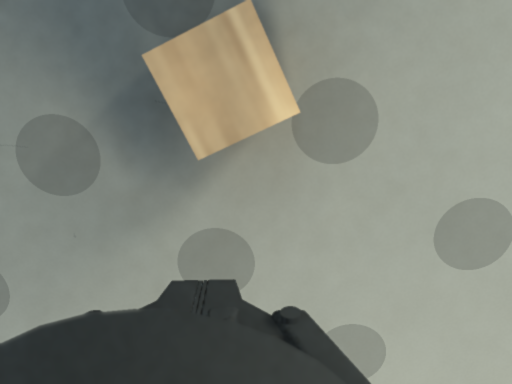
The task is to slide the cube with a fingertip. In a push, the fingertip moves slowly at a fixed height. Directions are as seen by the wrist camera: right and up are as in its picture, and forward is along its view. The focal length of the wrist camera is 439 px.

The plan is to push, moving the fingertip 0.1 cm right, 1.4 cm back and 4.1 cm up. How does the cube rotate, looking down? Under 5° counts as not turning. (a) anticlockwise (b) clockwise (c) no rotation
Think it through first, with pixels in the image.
The push goes from (204, 299) to (199, 135).
In the image, it goes mostly up.
The center of mass is at (226, 79).
The push's line passes left of the center of mass.
Pushing up, left of the center of mass, turns it clockwise.
Answer: b

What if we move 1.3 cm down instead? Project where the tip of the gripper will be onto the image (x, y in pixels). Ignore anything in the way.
(204, 347)
